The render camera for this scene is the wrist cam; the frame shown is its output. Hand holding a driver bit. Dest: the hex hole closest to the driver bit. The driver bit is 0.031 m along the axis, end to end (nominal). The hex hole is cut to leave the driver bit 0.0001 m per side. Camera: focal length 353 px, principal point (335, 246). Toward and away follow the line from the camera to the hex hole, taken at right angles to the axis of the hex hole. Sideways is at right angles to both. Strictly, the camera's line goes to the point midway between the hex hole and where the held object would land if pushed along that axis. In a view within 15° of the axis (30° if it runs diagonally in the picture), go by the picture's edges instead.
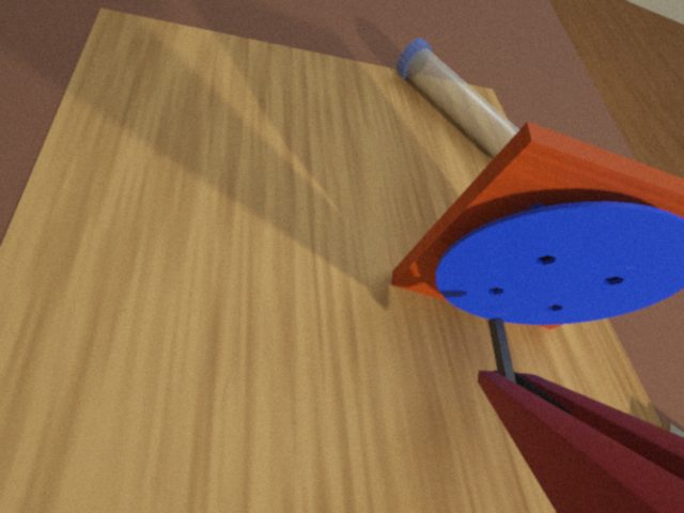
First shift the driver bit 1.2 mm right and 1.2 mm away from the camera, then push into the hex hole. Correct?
Not yet. That move goes the wrong way. Swing the driver bit's rear end 4 deg left and 3 deg towards the camera, pivoting on its tip. Turn it 13 deg clockwise, as seen from its rear end. Shift the driver bit 1.2 mm right and 1.2 mm towards the camera. Then guide it straight in.
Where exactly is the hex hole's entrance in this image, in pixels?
(495, 291)
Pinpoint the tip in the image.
(495, 320)
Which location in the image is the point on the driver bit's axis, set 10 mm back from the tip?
(501, 347)
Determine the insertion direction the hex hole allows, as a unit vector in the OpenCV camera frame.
[0.15, -0.82, 0.55]
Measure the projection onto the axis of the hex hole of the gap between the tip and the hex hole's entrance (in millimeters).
10.9
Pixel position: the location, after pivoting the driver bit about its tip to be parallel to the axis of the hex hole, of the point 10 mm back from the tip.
(498, 347)
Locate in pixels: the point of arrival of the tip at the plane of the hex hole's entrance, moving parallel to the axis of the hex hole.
(492, 293)
